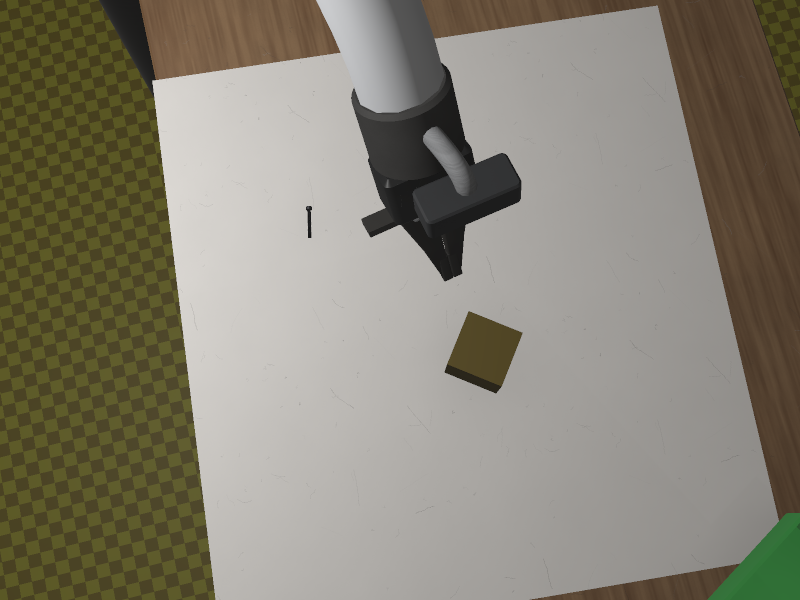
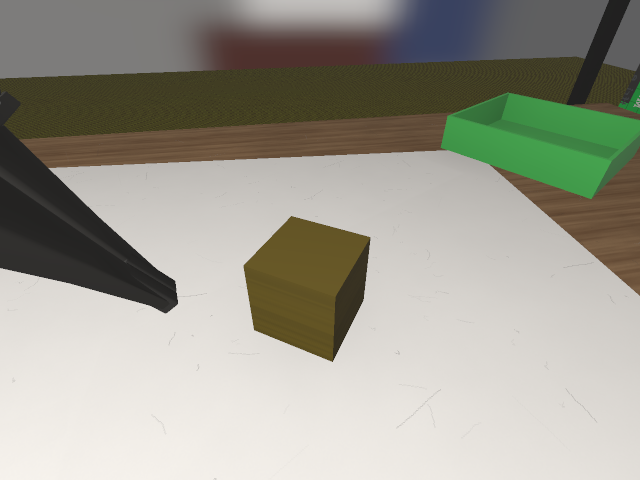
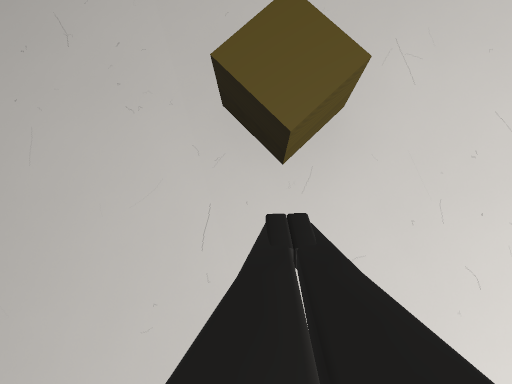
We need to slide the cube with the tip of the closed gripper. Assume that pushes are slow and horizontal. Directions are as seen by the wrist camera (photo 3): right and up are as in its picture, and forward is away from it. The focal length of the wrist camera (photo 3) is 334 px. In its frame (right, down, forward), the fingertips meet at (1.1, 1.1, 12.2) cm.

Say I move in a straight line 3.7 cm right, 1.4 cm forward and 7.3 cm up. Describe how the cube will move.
It slides, and turns counterclockwise by about 15° (seen from above).

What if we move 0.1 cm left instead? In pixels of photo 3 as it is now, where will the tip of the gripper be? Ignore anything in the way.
(284, 222)

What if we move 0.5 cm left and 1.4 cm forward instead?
(270, 218)

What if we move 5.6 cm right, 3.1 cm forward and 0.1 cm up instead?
(403, 212)

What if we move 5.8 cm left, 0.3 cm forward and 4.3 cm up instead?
(132, 105)

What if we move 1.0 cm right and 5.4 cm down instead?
(314, 368)

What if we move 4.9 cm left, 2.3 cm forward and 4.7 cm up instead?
(169, 109)

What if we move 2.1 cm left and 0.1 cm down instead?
(228, 223)
